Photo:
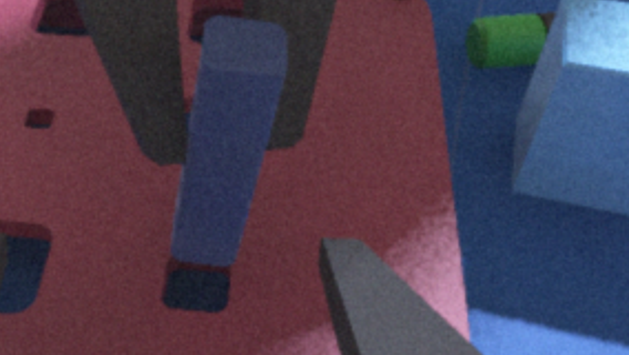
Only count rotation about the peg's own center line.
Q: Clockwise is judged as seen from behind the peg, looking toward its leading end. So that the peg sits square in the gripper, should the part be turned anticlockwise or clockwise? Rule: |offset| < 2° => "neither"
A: Anticlockwise
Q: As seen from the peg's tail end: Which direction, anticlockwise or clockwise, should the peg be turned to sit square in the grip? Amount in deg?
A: Anticlockwise, 20.1°
